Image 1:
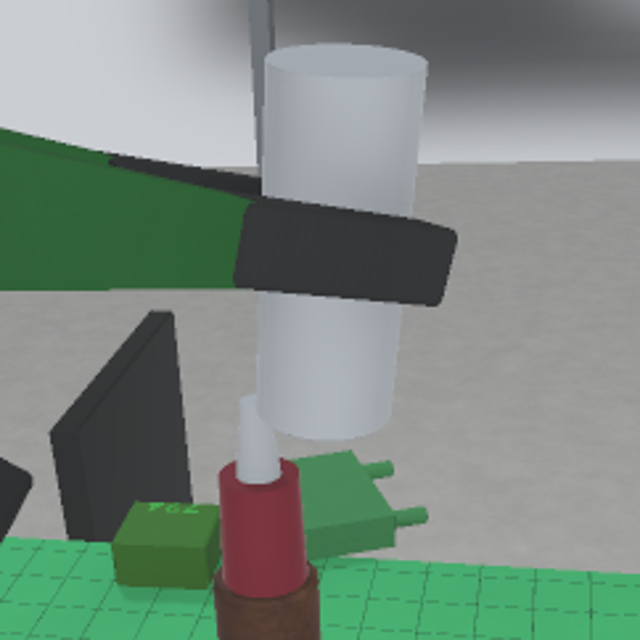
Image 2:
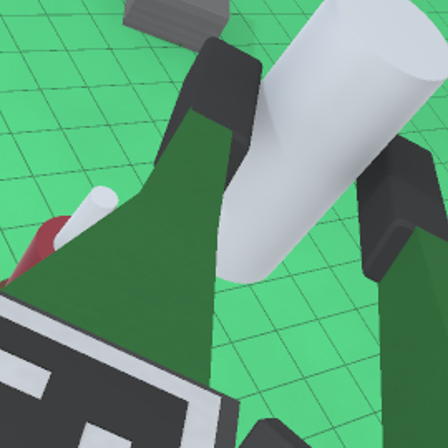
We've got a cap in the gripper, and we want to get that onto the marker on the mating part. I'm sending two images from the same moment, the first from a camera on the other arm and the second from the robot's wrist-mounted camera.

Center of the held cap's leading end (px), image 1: (323, 410)
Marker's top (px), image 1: (254, 399)
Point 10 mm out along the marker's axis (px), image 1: (249, 323)
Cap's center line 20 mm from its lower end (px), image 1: (334, 239)
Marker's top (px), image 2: (104, 197)
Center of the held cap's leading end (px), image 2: (222, 233)
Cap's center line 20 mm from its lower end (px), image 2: (308, 130)
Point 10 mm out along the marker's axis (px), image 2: (134, 144)
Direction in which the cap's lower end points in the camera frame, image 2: [-0.56, 0.64, 0.53]
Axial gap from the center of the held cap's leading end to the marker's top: 3.5 mm
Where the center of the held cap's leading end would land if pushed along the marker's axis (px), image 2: (211, 250)
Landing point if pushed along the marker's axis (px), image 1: (323, 438)

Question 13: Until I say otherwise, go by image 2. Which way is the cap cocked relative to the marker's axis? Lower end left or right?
Left

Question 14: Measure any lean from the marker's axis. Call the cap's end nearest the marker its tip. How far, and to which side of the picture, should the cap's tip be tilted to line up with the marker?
5° to the right

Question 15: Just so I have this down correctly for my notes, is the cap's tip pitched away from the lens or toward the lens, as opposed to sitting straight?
Toward

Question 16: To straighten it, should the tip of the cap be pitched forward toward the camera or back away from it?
The tip should be pitched back away from the camera.

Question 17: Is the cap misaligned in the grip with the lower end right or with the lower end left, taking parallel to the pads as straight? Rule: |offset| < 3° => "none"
Left
